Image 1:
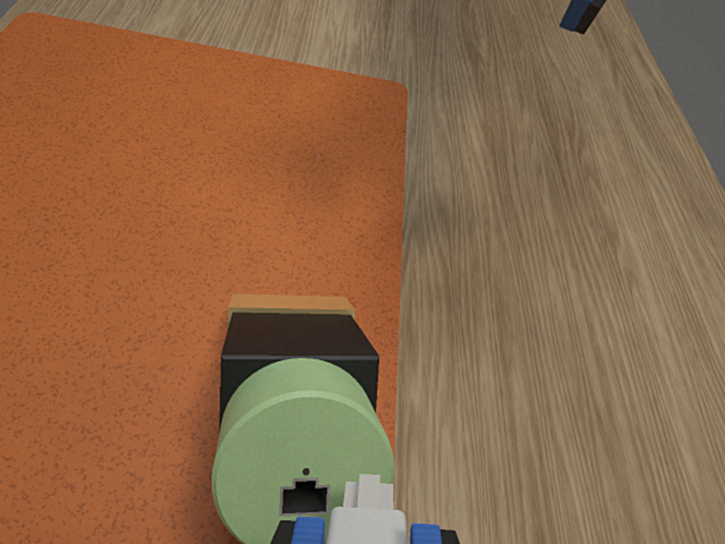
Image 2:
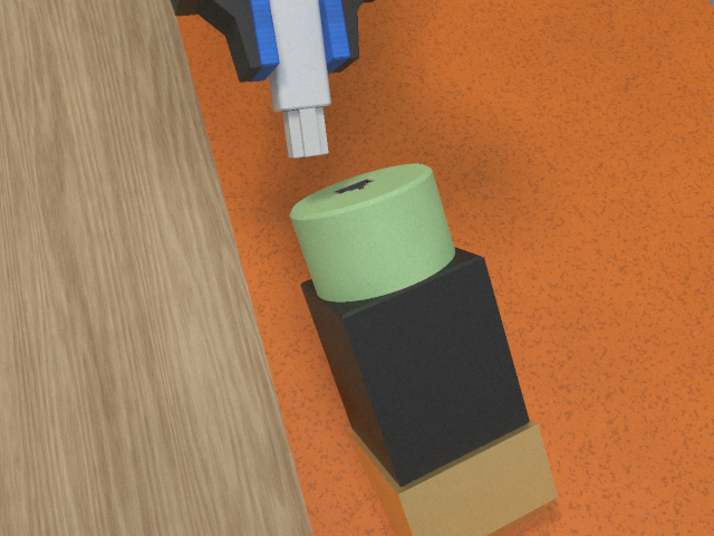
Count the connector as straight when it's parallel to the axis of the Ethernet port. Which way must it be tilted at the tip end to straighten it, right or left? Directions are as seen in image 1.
left
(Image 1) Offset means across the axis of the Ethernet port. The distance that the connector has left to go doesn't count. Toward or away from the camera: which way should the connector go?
Away from the camera
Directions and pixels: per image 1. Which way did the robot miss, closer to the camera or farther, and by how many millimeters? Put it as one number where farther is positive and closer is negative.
-6.9 mm
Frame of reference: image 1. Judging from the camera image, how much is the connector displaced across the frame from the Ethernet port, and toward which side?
16.7 mm toward the right
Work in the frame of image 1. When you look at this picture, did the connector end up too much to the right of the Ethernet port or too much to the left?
right
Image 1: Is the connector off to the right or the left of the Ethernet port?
It's off to the right.
